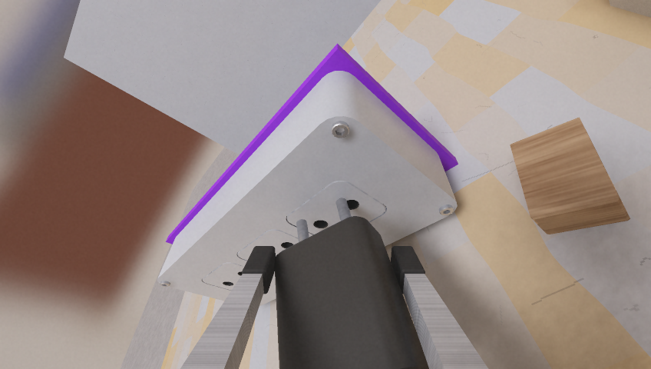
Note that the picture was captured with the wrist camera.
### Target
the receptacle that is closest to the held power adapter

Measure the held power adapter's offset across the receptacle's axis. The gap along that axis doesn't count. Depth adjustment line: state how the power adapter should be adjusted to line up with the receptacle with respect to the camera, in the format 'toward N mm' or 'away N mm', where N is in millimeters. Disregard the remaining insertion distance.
away 5.4 mm
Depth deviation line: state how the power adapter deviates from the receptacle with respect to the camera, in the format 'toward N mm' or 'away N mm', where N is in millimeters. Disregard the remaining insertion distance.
toward 5.4 mm
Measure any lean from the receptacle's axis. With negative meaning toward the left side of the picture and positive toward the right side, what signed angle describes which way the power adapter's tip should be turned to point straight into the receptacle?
+11°
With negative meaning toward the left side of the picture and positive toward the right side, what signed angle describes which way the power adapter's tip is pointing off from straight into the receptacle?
-11°
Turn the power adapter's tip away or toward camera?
toward
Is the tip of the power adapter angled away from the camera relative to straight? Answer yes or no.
yes
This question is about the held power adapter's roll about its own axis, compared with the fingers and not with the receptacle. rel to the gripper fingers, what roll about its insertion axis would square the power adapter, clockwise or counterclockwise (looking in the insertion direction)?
clockwise
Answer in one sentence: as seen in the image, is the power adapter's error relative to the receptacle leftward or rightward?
Its error is leftward.
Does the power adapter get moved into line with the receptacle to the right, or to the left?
right
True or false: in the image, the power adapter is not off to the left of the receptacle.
False
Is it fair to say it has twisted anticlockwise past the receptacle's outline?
No
